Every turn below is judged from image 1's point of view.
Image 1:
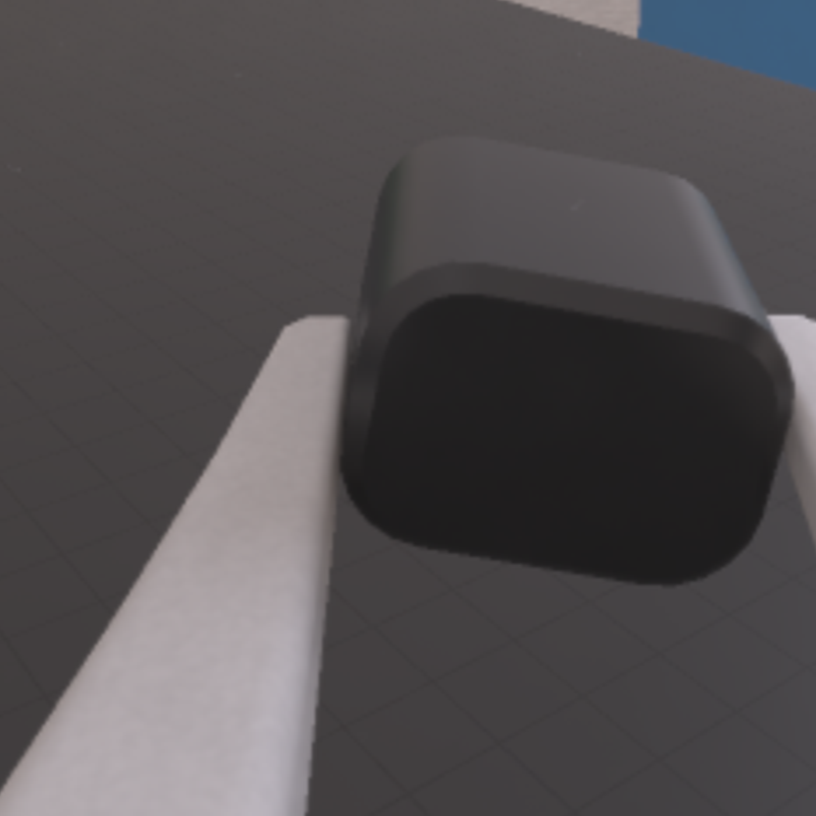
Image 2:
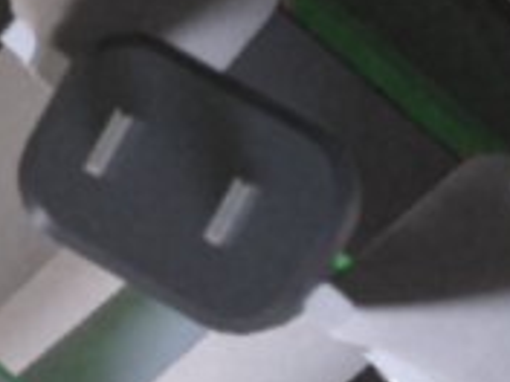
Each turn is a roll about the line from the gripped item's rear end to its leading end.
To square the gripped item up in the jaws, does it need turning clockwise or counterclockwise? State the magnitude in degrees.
11° counterclockwise
